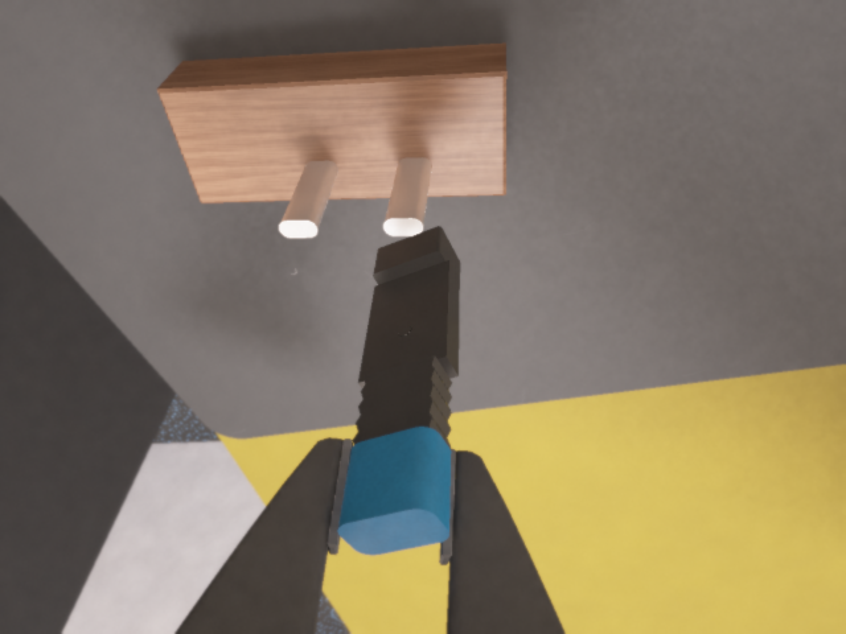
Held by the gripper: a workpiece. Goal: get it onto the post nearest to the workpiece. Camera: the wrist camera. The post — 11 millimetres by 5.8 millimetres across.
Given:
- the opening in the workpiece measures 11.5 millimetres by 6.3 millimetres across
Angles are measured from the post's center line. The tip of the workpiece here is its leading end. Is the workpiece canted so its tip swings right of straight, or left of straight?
Left

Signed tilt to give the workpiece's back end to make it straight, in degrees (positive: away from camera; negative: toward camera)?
+3°

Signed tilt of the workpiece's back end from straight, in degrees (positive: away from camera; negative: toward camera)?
-3°

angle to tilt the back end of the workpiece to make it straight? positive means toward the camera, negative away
-3°

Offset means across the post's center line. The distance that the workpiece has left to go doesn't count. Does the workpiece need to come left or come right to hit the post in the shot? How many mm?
Left, 5.5 mm

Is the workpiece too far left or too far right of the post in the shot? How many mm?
Right, 5.5 mm

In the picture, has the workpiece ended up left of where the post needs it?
No

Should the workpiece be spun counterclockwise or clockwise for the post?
Clockwise

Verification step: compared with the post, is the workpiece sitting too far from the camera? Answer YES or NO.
NO

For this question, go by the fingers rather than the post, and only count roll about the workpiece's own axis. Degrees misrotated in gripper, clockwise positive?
-30°
